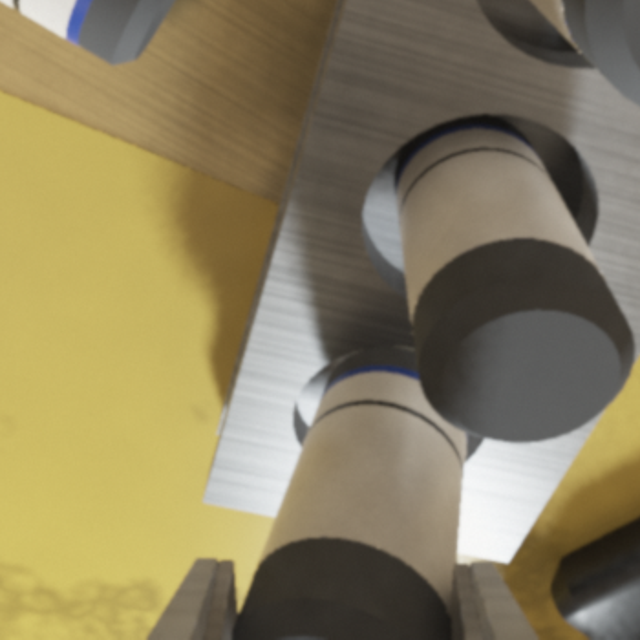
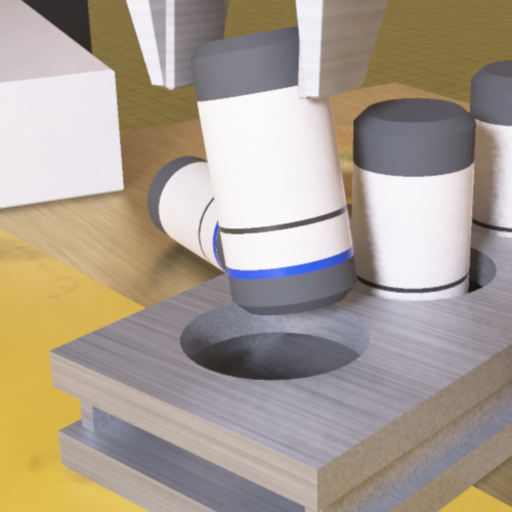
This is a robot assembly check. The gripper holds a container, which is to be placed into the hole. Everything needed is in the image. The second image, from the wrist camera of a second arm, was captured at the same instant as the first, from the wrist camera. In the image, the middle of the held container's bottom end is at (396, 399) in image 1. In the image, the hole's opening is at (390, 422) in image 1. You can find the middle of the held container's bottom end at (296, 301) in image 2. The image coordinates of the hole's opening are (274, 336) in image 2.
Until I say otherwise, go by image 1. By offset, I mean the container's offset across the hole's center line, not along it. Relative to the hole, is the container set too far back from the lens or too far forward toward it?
Too far forward toward the lens, 7.5 mm.

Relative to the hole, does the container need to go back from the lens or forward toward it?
Back from the lens, 7.5 mm.

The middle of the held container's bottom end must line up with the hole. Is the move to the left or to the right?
Left

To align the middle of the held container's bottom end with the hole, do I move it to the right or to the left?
Left

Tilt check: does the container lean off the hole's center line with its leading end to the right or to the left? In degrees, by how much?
Right, 11°

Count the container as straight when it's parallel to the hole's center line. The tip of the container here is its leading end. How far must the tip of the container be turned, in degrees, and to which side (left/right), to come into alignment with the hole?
11 degrees, left

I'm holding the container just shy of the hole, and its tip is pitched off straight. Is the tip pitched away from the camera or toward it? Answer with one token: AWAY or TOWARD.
AWAY

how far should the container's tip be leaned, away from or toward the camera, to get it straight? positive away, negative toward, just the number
-8°
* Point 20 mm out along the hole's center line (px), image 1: (399, 542)
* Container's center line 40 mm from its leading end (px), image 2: (255, 51)
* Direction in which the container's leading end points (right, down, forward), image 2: [0.18, 0.96, 0.21]
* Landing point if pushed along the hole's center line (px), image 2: (296, 318)
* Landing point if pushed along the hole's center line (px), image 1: (395, 384)

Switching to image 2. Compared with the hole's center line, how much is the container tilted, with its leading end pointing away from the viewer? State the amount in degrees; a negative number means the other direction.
-11

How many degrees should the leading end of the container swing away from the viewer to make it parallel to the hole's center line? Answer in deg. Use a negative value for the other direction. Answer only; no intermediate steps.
11
